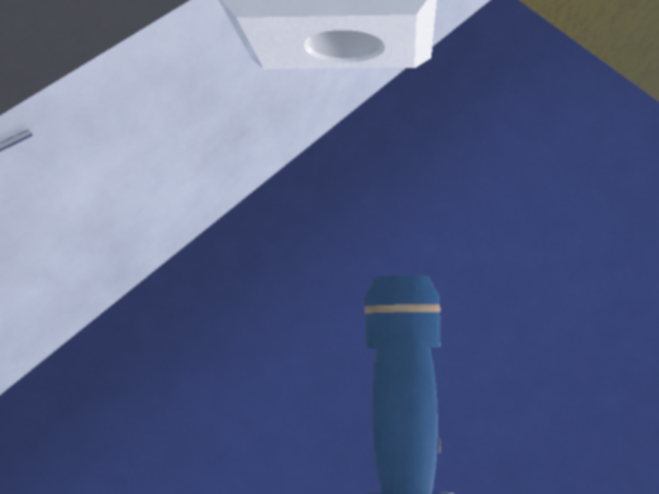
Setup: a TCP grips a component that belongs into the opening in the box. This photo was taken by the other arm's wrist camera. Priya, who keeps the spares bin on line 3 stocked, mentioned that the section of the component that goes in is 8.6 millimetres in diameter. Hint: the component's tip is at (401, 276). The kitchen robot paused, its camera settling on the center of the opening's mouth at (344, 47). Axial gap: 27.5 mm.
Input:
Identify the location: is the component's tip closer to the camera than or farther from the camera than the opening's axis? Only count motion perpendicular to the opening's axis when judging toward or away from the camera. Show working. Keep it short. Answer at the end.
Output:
Tip at (401, 276), opening at (344, 47)
Gap along the axis ≈ 27.5 mm
Pushed straight in, it lands at (404, 42)
Its miss has a component of 4.6 px closer to the camera
Scale that way ≈ 3.41 px/mm
Offset = 4.6 / 3.41 = 1.3 mm
Final answer: Closer

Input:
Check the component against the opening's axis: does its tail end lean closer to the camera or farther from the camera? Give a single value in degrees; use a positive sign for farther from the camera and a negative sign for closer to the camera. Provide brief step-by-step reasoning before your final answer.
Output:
If it were straight, the component would be seen about 86° from end-on
It's seen about 86° from end-on
Its tail end leans 86 - 86 = 0°
Final answer: 0

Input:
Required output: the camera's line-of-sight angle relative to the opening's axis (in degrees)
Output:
68

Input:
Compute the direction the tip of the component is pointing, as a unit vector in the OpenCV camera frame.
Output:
[-0.02, -1.00, 0.03]
